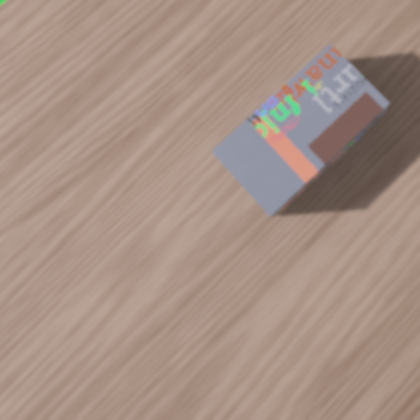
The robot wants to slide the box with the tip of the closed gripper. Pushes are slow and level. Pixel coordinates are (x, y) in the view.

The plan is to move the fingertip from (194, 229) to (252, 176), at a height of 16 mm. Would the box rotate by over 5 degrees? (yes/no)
no
